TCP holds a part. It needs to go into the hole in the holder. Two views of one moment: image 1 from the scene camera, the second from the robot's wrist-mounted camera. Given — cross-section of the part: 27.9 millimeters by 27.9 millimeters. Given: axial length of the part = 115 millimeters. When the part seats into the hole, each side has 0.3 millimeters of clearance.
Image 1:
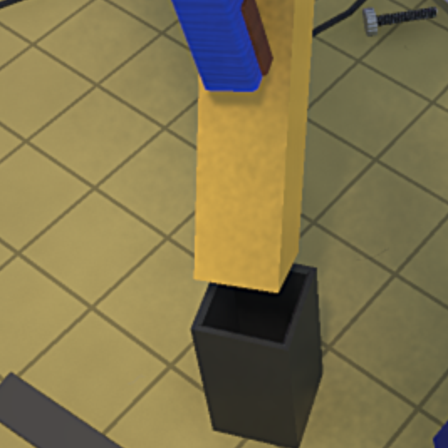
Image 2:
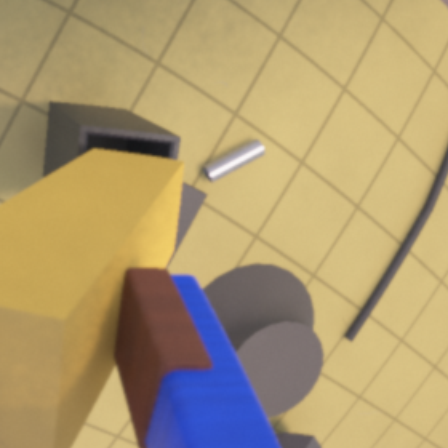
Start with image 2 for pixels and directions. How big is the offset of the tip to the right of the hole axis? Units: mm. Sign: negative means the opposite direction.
-1.4
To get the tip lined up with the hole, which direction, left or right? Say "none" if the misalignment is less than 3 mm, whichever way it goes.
none
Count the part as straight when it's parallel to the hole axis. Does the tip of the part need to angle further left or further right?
Further left
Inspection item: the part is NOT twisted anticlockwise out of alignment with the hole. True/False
False
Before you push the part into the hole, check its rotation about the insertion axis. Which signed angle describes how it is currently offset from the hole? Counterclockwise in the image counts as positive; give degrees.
+3°
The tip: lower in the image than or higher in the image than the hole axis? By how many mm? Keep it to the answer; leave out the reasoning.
lower, 1.5 mm
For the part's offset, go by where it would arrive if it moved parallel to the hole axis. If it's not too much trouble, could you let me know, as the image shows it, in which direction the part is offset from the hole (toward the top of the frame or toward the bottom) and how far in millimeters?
Toward the bottom of the frame, 1.5 mm
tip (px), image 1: (247, 265)
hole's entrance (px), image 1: (254, 297)
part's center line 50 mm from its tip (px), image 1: (253, 127)
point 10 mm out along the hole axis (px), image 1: (252, 281)
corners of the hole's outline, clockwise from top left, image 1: (228, 255), (306, 272), (282, 341), (201, 323)
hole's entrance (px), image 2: (125, 181)
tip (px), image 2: (134, 199)
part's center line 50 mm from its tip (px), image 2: (90, 248)
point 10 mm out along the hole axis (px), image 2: (133, 188)
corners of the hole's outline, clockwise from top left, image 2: (88, 134), (172, 144), (159, 225), (78, 218)
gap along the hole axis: 17.3 mm
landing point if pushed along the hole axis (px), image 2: (121, 185)
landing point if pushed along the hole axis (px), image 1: (251, 293)
